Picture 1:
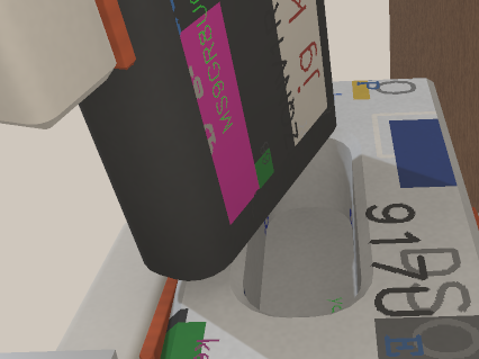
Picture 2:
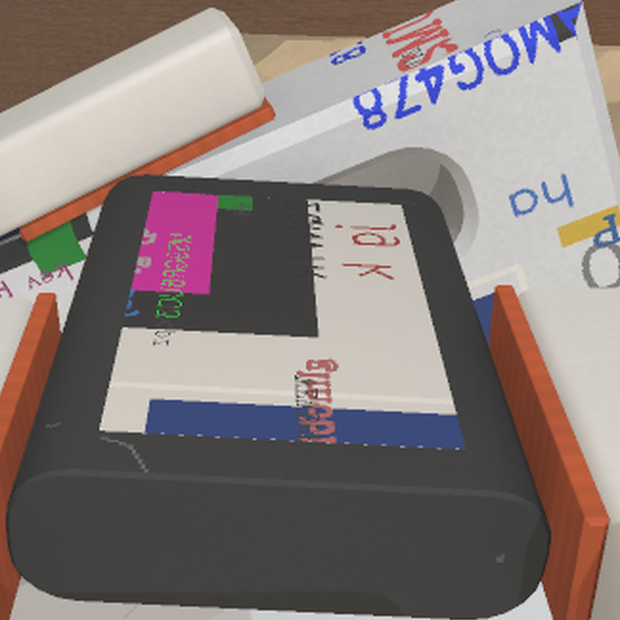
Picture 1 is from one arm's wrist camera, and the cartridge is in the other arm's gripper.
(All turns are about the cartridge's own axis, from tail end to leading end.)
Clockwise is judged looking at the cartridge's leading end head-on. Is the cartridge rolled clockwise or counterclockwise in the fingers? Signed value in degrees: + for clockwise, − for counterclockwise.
-5

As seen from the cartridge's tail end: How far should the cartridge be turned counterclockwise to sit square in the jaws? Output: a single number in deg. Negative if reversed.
5
